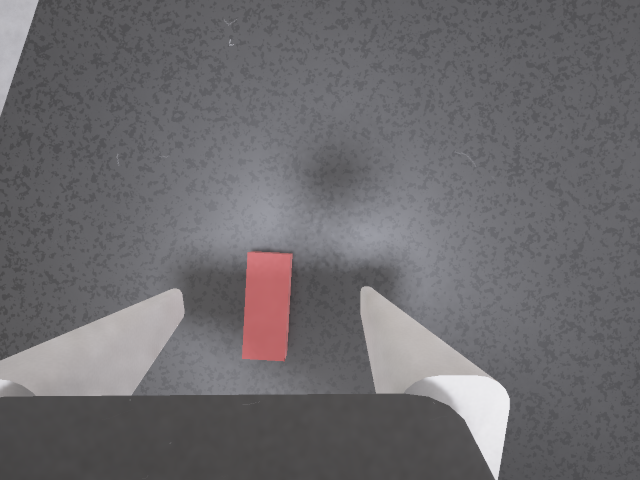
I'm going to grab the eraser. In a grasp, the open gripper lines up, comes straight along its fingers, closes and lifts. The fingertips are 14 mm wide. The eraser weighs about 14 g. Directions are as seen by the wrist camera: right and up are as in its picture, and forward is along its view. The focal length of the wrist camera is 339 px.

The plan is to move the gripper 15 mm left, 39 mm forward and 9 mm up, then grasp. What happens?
It's held firmly, and lifts cleanly.

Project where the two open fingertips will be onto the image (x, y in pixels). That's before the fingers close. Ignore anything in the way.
[184, 274] and [326, 272]

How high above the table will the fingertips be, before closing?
7 mm
